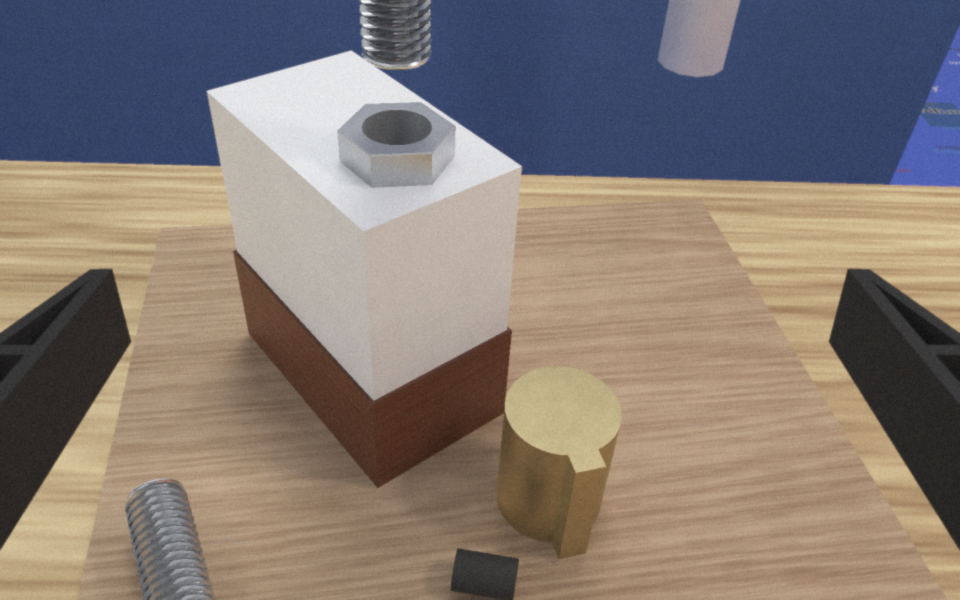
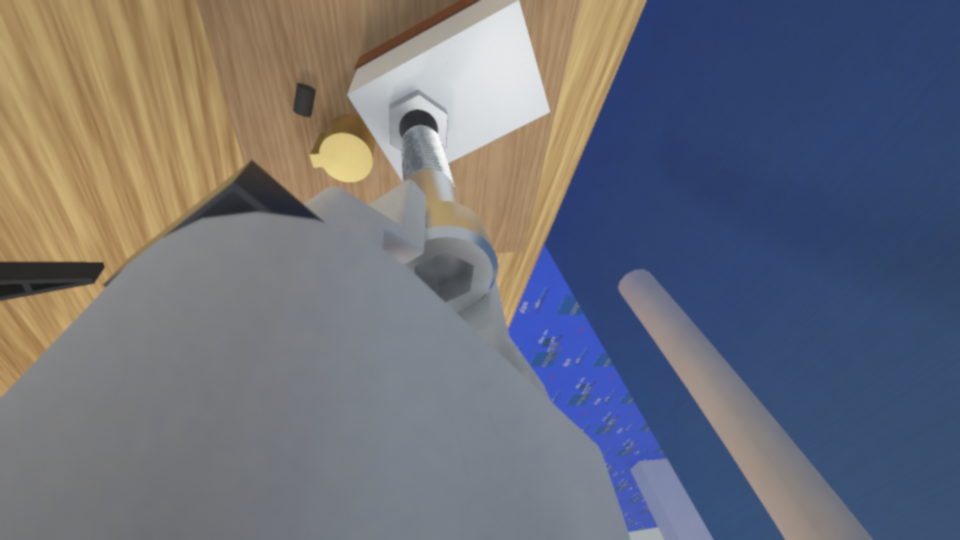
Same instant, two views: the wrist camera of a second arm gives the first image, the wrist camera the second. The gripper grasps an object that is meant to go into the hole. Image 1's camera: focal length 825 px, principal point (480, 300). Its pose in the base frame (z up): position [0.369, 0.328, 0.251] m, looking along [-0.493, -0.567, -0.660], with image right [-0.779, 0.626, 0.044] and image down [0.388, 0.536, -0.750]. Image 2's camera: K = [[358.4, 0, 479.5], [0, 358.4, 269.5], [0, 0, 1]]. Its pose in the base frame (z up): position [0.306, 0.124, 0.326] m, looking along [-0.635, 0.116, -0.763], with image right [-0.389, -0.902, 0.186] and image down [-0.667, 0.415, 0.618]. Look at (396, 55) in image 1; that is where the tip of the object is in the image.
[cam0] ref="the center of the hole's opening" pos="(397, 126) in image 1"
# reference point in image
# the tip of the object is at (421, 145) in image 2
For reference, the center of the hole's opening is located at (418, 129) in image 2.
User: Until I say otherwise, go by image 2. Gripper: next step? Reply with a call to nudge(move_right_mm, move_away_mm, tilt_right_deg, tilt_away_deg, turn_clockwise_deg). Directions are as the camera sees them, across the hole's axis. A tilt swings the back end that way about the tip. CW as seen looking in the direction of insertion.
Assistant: nudge(0.1, -0.4, 0, 0, 0)
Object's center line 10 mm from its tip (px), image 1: (395, 20)
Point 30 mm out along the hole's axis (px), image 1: (394, 30)
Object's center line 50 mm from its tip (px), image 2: (429, 190)
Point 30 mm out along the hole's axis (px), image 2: (422, 150)
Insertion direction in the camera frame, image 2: [-0.19, -0.62, 0.76]
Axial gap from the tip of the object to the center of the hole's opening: 23 mm
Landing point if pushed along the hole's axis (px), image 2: (418, 130)
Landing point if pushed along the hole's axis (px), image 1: (398, 126)

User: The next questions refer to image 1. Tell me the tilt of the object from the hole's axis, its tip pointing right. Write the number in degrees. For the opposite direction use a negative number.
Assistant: 0
